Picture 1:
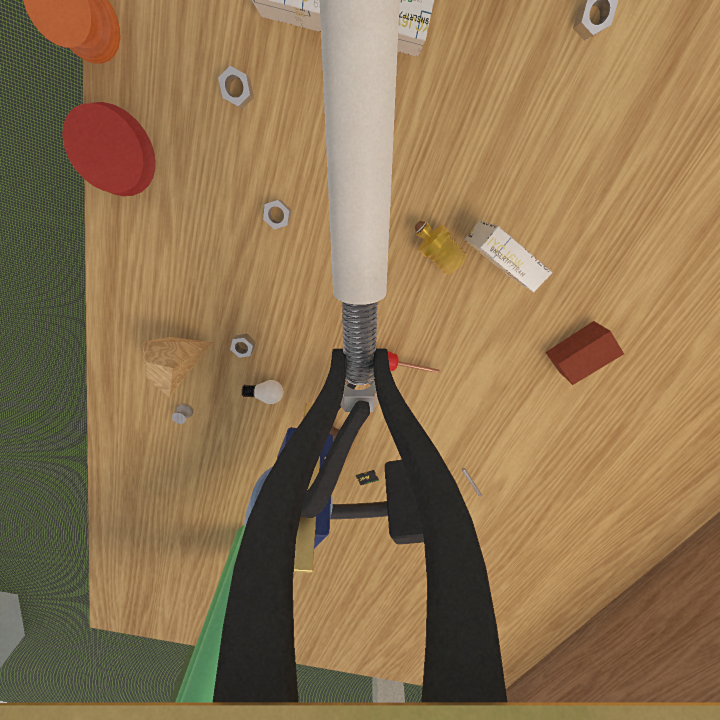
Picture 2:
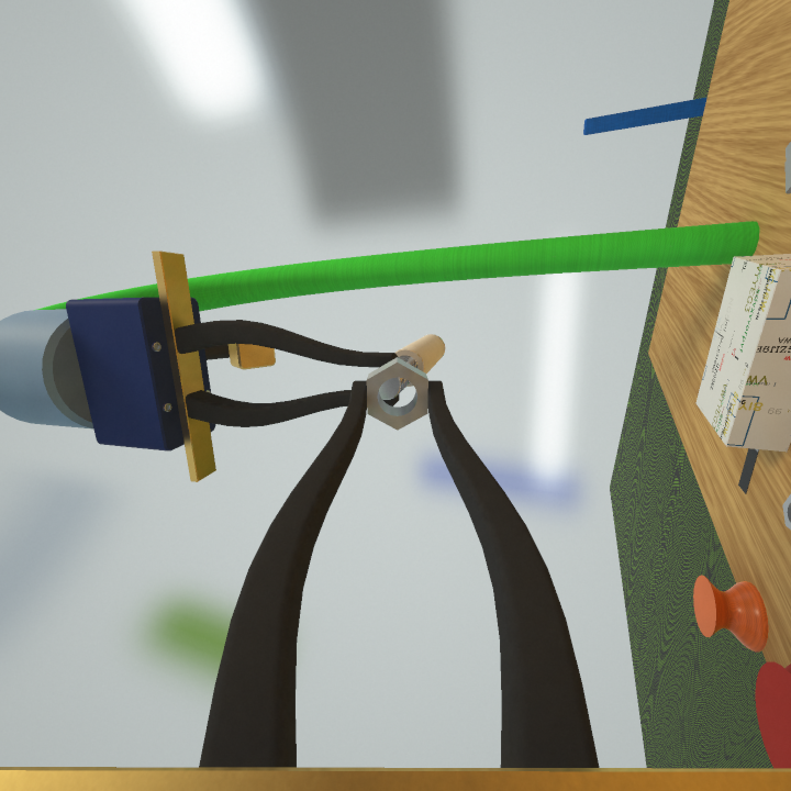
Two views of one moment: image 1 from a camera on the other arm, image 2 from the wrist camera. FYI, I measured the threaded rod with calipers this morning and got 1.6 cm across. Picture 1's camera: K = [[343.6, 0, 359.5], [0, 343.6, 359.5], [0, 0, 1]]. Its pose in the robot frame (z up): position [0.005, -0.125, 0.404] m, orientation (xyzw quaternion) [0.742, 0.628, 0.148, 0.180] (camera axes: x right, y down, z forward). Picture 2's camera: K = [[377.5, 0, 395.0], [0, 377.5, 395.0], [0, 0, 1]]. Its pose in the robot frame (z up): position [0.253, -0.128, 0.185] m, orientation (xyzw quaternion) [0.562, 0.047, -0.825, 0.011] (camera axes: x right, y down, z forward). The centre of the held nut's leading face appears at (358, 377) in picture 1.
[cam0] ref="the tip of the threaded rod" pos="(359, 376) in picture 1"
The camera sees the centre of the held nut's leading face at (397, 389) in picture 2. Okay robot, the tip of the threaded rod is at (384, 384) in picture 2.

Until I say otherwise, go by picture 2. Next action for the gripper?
Tilt the held nut's rear end 14° left, pivoting on its leading end. Shift the held nut 7.8 mm left. Then push it straight on.
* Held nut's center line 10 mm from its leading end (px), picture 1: (358, 388)
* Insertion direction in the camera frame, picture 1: [0.00, -0.83, -0.56]
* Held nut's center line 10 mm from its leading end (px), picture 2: (397, 394)
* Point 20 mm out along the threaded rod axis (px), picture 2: (371, 394)
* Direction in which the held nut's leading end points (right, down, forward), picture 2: [0.00, -0.25, 0.97]
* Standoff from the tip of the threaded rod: 6.5 mm
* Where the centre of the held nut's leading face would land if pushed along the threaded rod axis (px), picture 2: (400, 386)
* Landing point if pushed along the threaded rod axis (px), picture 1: (358, 367)
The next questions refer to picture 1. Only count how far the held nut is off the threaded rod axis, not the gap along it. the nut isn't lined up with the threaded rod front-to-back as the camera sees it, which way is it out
back, away from the camera
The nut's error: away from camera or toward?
Away from the camera.
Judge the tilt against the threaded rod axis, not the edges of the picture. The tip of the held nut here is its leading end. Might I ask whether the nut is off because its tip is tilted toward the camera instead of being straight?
Yes
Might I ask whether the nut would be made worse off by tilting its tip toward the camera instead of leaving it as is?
Yes
